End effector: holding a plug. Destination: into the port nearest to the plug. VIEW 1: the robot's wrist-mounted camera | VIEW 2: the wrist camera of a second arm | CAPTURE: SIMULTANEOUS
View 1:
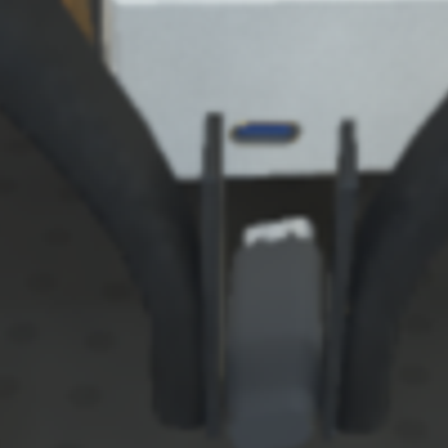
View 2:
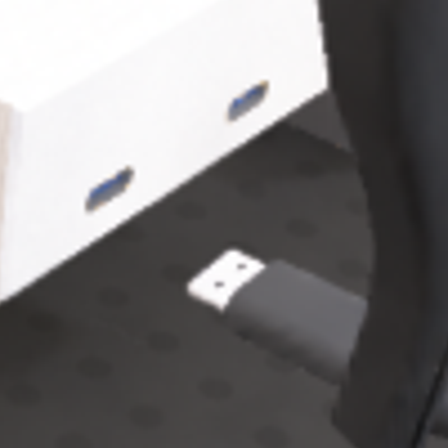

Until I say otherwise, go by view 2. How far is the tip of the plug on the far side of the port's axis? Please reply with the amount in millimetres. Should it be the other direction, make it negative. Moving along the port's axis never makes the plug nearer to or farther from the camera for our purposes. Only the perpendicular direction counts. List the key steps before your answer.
View 2: tip at (212, 274), port at (109, 189)
View 1: tip at (277, 232), port at (265, 133)
Let g be the gap along the axis, d the offset away from view 2's camera, and s the offset downward in view 2
s ≈ 3.3 mm
In view 2 it looks 15.1 mm out along the axis: 0.88 g + 0.47 d = 15.1
In view 1 it looks -1.9 mm across the axis (right is positive): 0.58 d - 0.81 s = -1.9
Solving: g = 16.4 mm, d = 1.3 mm
=> 1.3
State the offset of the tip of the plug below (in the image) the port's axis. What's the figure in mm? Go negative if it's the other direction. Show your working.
Tip at (212, 274), port at (109, 189)
Gap along the axis ≈ 16.4 mm
Pushed straight in, it lands at (101, 216)
Its miss has a component of 27.5 px down in the image
Scale that way ≈ 8.32 px/mm
Offset = 27.5 / 8.32 = 3.3 mm
=> 3.3
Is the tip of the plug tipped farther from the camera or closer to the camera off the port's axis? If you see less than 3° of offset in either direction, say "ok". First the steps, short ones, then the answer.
If it were straight, the plug would be seen about 65° from end-on
It's seen about 51° from end-on
Its back end leans 65 - 51 = 14° closer to the camera, so its tip points farther from the camera
=> farther
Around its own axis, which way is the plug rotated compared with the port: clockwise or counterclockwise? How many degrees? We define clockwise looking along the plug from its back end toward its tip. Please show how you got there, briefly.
Across its tip, its midline runs from (187, 293) to (236, 254)
Matched to the port, that would run from (186, 286) to (237, 262)
So it's rolled about 15° counterclockwise
=> counterclockwise, 15°
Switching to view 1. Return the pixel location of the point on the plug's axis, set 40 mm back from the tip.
(271, 419)
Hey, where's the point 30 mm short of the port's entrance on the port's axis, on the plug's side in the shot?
(306, 279)
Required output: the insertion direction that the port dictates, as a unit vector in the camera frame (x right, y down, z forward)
[-0.23, -0.68, 0.70]
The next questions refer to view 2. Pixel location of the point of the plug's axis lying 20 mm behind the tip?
(338, 337)
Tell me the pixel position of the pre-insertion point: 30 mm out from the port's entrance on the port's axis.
(318, 296)
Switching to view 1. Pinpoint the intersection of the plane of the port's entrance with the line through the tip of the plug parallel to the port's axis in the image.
(257, 155)
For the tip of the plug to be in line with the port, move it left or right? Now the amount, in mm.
right, 1.8 mm
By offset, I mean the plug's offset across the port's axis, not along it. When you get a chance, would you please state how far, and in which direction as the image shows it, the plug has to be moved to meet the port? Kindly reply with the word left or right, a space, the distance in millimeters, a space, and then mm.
right 1.8 mm
